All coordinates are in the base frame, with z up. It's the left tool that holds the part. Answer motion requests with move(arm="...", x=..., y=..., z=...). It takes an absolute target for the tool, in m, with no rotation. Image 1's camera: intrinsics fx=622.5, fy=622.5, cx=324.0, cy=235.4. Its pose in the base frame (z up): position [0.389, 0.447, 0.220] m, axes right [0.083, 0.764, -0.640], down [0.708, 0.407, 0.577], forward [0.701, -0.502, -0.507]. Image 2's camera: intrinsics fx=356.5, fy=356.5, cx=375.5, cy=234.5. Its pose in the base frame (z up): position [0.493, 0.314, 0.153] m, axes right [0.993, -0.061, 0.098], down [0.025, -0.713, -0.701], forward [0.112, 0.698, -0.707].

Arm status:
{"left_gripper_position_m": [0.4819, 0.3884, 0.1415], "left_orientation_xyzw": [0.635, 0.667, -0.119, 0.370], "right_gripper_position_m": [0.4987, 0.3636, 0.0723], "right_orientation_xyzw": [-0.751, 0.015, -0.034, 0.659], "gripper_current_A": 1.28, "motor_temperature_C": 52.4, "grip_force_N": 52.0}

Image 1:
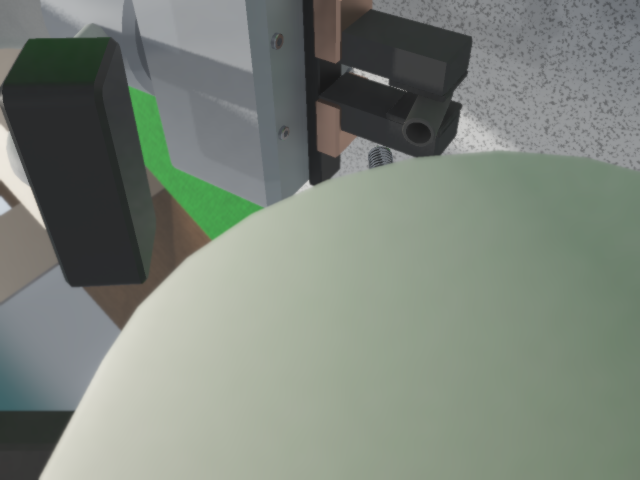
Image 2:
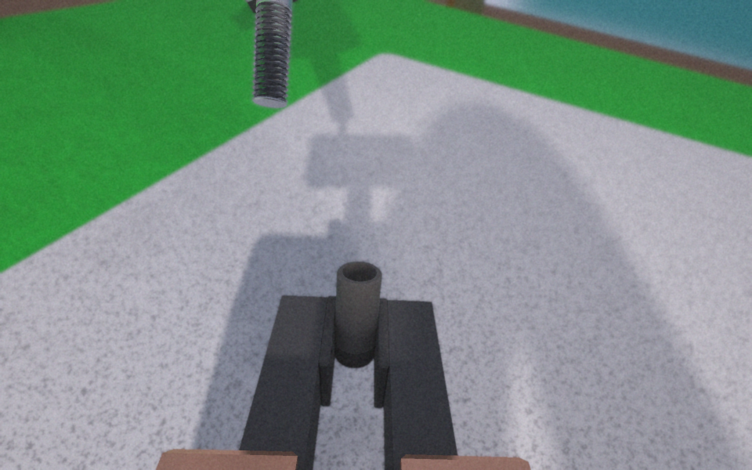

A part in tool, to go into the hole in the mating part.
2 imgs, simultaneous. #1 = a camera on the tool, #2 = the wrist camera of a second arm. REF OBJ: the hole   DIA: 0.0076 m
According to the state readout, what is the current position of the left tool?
[0.4819, 0.3884, 0.1415]

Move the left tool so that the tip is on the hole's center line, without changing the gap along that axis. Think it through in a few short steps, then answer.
Now at [0.4819, 0.3884, 0.1415]
Move by [0.0172, 0.0006, -0.0002]
x: 0.4819 + 0.0172 = 0.4991
y: 0.3884 + 0.0006 = 0.3890
z: 0.1415 - 0.0002 = 0.1413
=> move(arm="left", x=0.4991, y=0.3890, z=0.1413)

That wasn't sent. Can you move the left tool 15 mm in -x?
move(arm="left", x=0.4669, y=0.3884, z=0.1415)
